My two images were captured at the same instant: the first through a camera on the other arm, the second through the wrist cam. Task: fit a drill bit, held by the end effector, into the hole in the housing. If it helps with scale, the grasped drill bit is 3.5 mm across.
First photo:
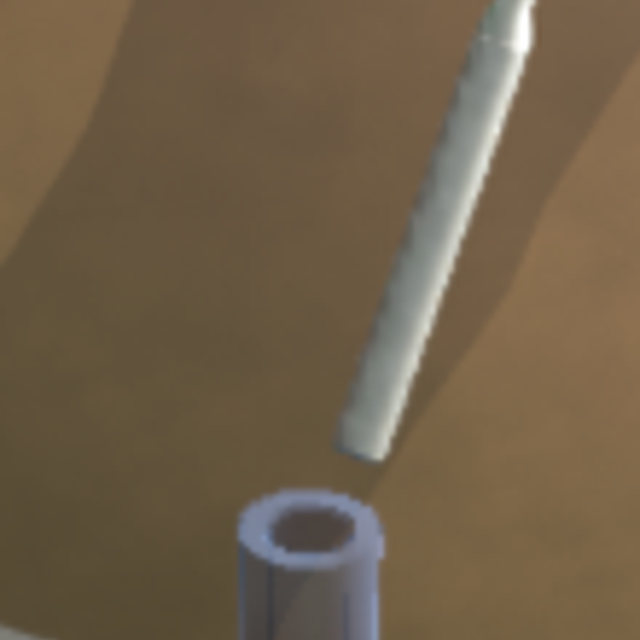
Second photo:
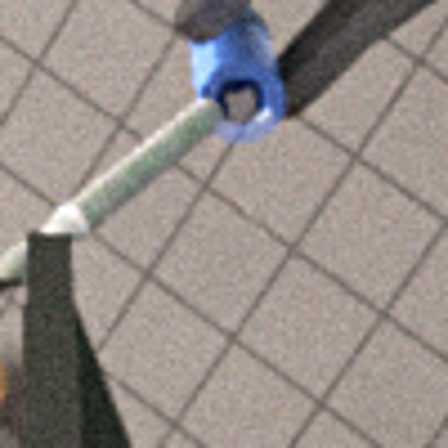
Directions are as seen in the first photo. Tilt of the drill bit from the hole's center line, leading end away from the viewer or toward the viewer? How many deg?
toward, 26 degrees
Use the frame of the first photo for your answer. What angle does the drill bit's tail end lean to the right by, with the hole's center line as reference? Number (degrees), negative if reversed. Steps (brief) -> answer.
Leading end at (355, 455)
20 mm back along its center line: (464, 146)
If it were straight, that would be at (360, 156)
The difference has a component of 107.9 px to the right
At about 16.93 px/mm, that's 107.9 / 16.93 = 6.4 mm
Its tail end leans asin(6.4 / 20) = 19° that way, so its leading end points to the left
Answer: +19
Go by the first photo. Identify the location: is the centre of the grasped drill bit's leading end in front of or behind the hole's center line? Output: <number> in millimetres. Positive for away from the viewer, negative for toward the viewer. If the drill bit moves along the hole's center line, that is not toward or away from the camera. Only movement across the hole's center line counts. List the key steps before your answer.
The first photo: leading end at (355, 455), hole at (309, 528)
The second photo: leading end at (210, 112), hole at (241, 102)
Let g be the gap along the axis, d the offset away from the first photo's camera, and s the offset to the right in the first photo
s ≈ 2.8 mm
In the first photo it looks 4.5 mm out along the axis: 0.84 g + 0.55 d - 0.01 s = 4.5
In the second photo it looks -3.2 mm across the axis (right is positive): -0.76 d - 0.65 s = -3.2
Solving: g = 4.2 mm, d = 1.8 mm
Answer: +1.8
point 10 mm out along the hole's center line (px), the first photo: (310, 388)
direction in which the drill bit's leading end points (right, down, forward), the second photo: [0.51, -0.46, 0.72]
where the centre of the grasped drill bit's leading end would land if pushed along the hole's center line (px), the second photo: (208, 100)
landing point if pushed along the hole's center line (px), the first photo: (354, 512)
